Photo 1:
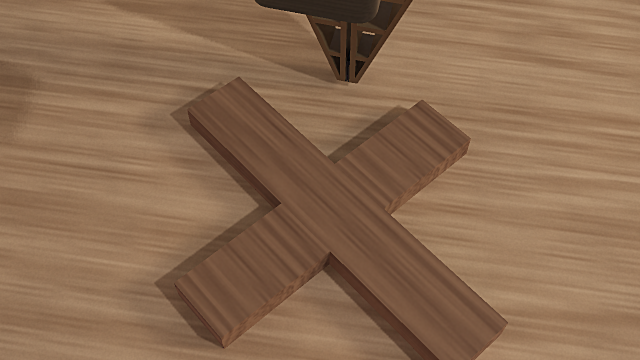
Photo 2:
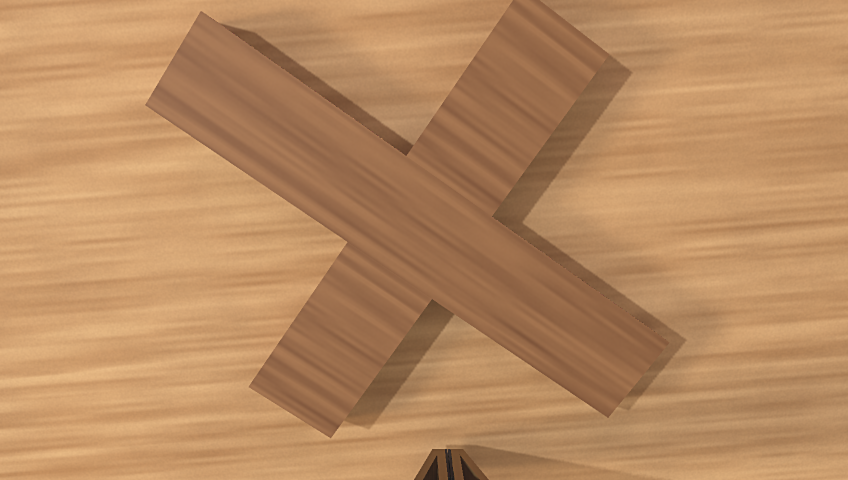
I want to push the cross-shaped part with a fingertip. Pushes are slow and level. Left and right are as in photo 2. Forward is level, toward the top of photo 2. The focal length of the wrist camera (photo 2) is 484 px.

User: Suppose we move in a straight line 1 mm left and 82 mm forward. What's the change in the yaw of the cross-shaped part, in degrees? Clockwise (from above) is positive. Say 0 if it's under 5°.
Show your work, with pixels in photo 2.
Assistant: The push goes from (447, 465) to (447, 212).
In photo 2, it goes mostly up.
The center of mass is at (419, 226).
The push's line passes right of the center of mass.
Pushing up, right of the center of mass, turns it counterclockwise.
Answer: -13
